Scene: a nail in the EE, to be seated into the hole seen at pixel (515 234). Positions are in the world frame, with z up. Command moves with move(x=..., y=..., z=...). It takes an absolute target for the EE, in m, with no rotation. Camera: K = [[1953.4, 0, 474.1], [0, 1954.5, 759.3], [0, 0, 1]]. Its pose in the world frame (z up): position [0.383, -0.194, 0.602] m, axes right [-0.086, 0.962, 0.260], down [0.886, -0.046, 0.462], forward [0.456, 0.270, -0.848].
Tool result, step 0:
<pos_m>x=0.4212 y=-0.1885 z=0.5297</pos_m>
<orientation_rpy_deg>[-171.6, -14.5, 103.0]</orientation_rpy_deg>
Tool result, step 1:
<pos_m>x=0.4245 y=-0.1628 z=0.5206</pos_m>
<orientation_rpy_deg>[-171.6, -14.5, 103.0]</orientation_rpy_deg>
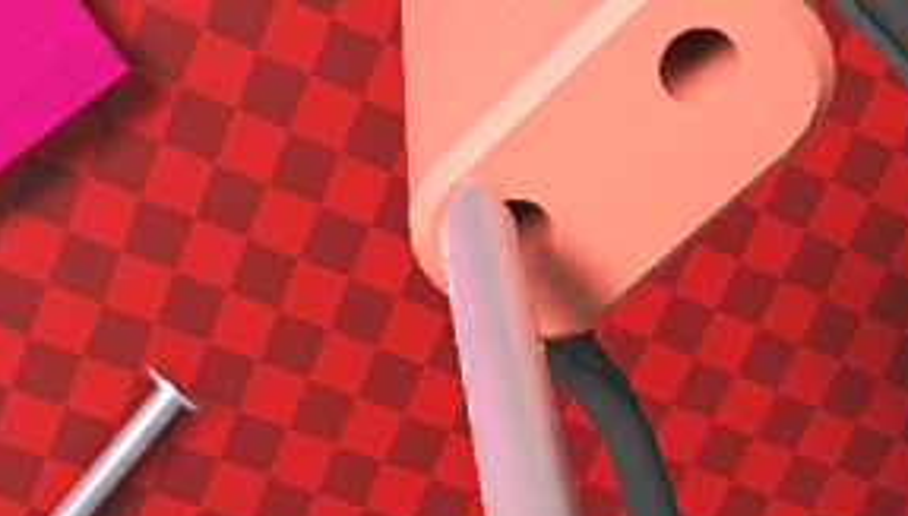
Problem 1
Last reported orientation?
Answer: [-171.6, -14.5, 103.0]
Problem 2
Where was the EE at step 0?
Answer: x=0.4212 y=-0.1885 z=0.5297
